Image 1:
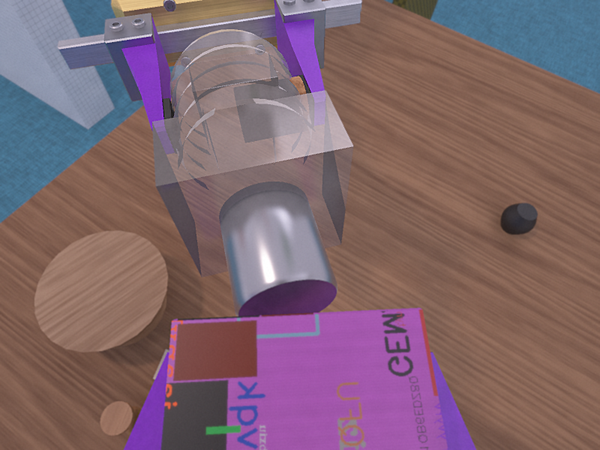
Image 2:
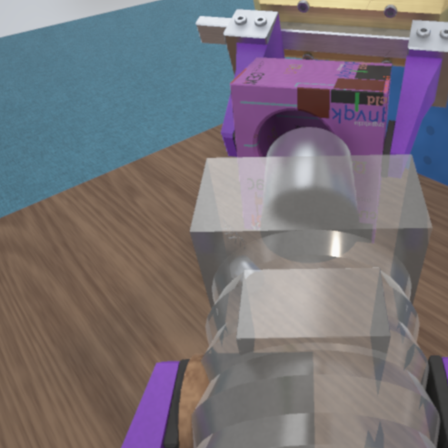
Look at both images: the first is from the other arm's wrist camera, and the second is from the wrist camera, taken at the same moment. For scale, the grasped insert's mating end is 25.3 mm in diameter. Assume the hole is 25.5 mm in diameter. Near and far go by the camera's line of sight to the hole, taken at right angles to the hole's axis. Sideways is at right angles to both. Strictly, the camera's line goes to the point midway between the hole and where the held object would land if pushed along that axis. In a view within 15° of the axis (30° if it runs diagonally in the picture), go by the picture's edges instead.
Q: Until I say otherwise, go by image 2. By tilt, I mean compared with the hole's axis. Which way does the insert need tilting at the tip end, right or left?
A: Right
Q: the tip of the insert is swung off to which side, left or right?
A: left
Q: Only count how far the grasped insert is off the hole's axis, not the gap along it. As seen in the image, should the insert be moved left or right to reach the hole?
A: Left
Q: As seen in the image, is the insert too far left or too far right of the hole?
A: Too far right
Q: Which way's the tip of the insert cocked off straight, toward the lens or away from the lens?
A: Toward
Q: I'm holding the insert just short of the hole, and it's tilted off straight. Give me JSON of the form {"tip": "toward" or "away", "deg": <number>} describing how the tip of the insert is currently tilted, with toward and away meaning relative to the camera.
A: {"tip": "toward", "deg": 6.0}
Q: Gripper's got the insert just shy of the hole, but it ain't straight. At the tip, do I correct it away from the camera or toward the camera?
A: Away
